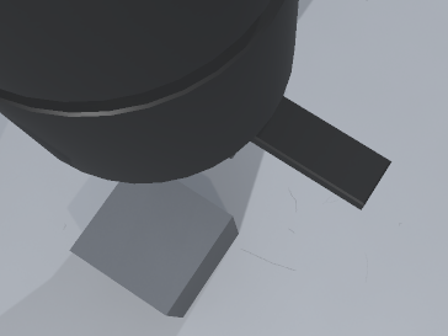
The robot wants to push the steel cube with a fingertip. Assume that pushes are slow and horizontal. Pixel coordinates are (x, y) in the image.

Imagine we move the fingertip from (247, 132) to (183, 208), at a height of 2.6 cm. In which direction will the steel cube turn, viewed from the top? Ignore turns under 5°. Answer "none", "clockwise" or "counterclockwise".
none
